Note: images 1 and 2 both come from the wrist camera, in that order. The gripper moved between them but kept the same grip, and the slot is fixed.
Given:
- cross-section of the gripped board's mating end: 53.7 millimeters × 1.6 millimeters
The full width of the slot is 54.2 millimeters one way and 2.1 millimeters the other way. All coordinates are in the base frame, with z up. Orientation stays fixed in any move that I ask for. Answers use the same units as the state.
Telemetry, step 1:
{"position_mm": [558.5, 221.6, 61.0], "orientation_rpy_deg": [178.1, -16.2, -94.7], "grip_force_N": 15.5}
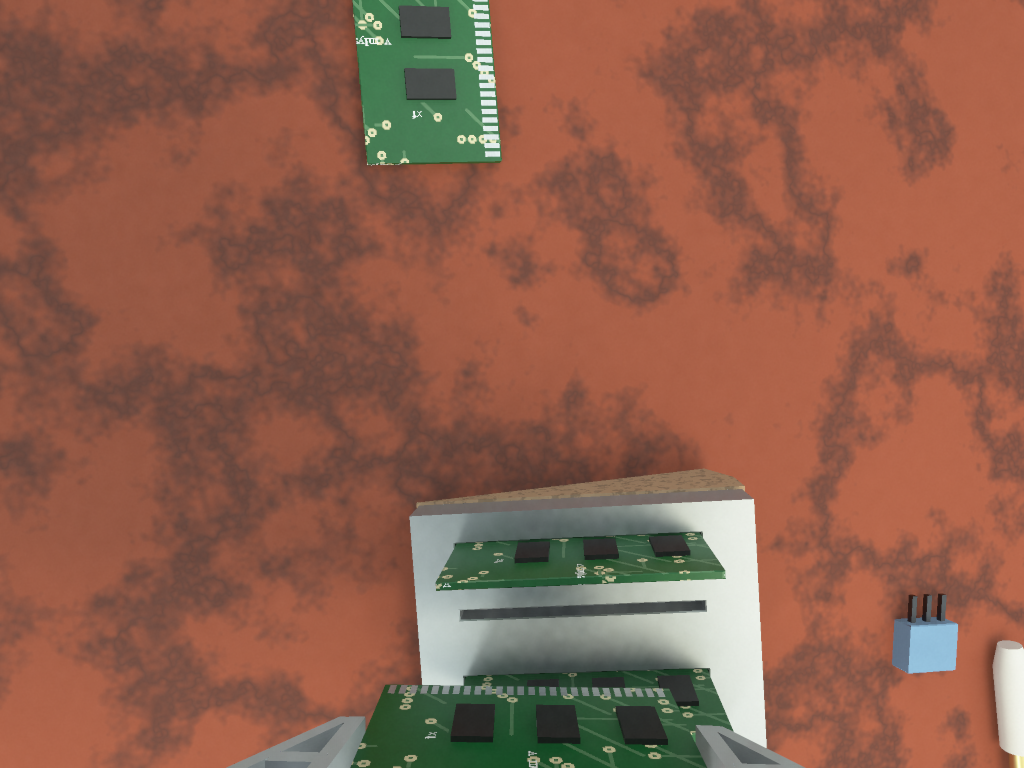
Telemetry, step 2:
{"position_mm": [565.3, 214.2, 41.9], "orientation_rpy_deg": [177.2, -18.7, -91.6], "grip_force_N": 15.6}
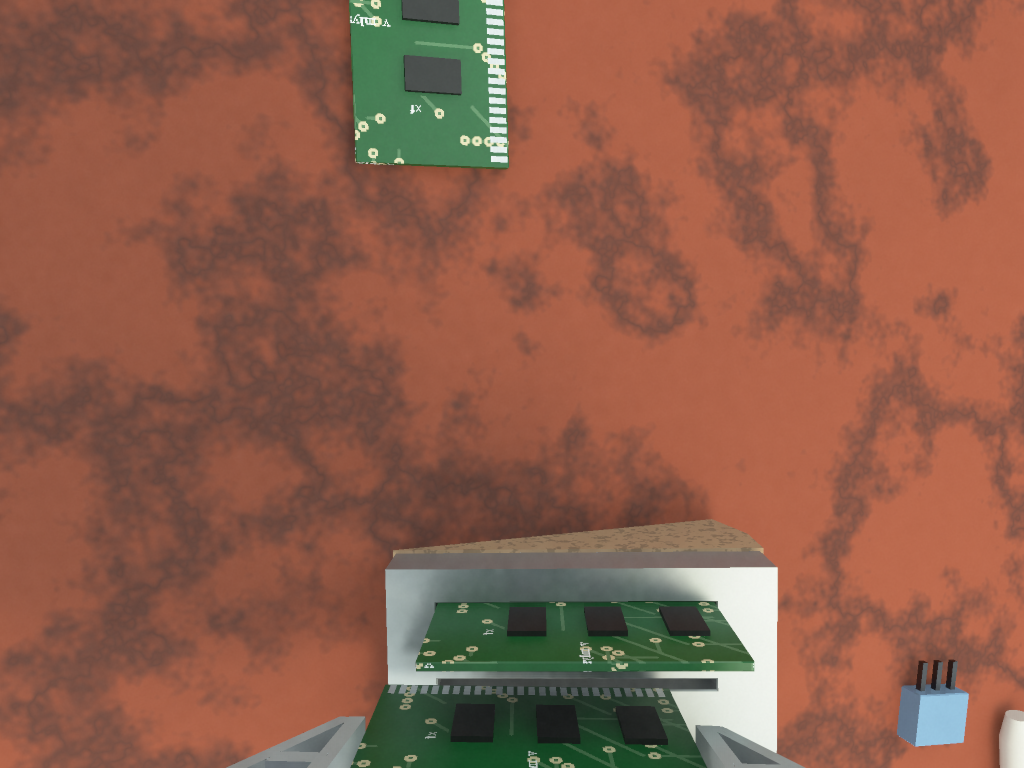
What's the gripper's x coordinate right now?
565.3

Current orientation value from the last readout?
[177.2, -18.7, -91.6]

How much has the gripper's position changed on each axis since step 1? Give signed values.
[6.8, -7.4, -19.1]
